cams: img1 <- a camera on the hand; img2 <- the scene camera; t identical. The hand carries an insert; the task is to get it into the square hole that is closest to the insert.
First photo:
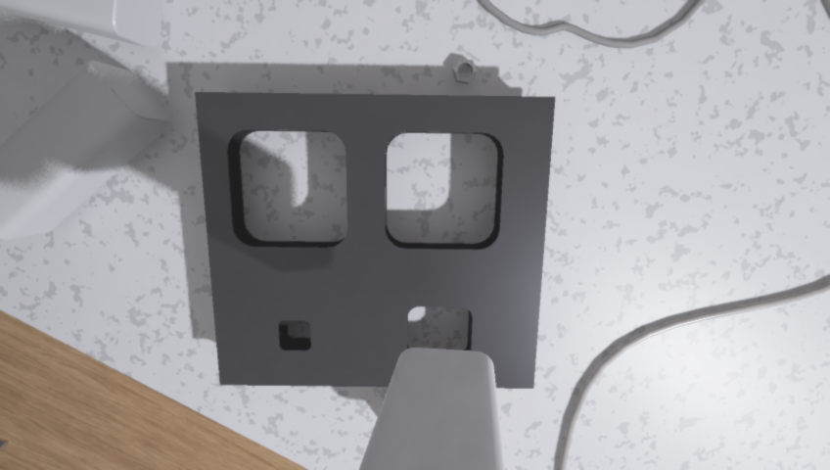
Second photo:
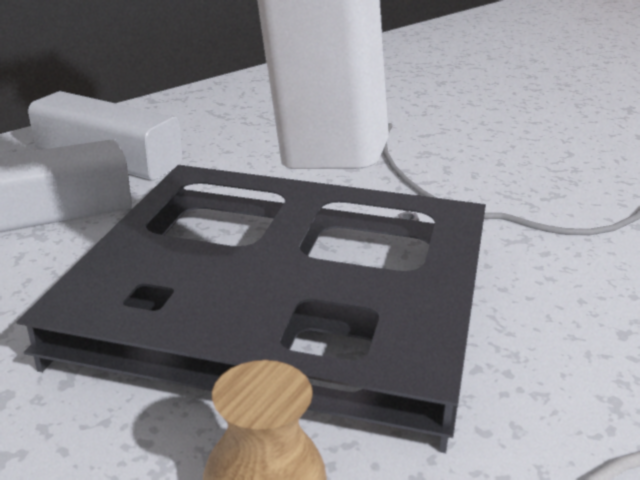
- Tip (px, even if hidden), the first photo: x=445, y=392
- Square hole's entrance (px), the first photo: x=439, y=337
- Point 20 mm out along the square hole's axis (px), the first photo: x=441, y=352
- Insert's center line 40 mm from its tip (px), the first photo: x=437, y=459
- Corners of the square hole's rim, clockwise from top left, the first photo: x=407, y=306, x=473, y=307, x=470, y=367, x=407, y=366
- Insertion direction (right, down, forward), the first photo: [0.00, -0.19, 0.98]
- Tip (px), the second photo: x=336, y=150
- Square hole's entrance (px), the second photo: x=330, y=327
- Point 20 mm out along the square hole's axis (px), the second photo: x=331, y=291
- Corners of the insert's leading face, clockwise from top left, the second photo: x=304, y=134, x=388, y=133, x=373, y=168, x=279, y=169
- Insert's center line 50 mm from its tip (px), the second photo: x=323, y=27
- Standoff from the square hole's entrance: 81.0 mm
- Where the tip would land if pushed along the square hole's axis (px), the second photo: x=331, y=310
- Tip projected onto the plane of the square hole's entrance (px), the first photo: x=435, y=317
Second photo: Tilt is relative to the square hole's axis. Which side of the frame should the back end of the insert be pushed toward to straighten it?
Right
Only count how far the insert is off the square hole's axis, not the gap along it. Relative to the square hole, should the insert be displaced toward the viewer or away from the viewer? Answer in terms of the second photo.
Toward the viewer
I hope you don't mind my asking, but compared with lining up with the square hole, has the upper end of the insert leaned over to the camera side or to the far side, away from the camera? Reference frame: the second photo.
Far side
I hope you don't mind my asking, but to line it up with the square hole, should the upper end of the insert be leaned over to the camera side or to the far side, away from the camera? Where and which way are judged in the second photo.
Camera side
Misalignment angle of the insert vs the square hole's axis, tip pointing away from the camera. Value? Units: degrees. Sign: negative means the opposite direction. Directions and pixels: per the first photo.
2
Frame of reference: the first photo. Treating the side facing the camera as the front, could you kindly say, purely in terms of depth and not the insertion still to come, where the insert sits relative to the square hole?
In front of it
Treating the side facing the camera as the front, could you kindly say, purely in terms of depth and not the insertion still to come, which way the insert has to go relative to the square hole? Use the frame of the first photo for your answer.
Toward the back
